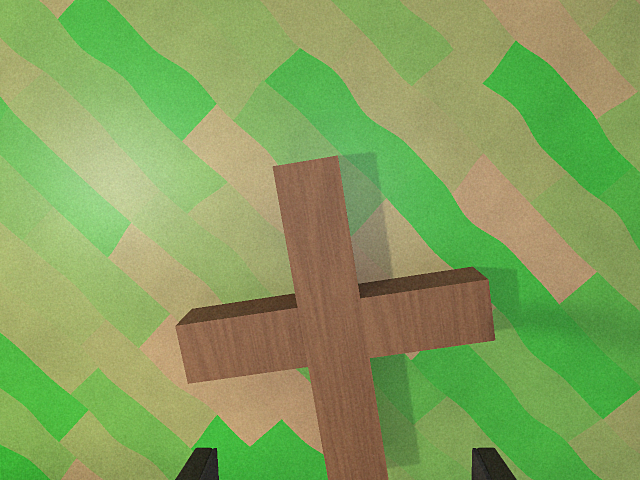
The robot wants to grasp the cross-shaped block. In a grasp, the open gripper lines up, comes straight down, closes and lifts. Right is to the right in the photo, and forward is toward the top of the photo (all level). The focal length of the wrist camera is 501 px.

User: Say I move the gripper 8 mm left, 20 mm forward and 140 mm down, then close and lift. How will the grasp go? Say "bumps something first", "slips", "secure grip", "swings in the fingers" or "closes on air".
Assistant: secure grip
